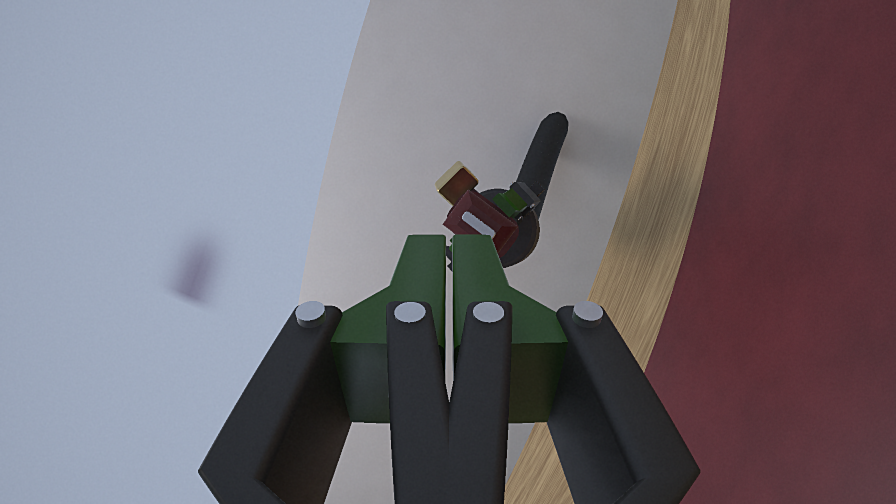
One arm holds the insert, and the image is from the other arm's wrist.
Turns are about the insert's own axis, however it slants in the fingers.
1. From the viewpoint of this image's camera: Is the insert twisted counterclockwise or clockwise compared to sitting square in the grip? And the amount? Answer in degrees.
Counterclockwise, 9.8 degrees
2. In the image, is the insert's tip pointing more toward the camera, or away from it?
Toward
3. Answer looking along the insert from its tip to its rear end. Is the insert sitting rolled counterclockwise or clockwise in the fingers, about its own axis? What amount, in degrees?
Counterclockwise, 9.8 degrees
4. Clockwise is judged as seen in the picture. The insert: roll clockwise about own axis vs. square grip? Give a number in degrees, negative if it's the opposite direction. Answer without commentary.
-9.8
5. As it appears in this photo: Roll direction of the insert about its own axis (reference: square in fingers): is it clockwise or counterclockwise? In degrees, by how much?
Counterclockwise, 9.8 degrees
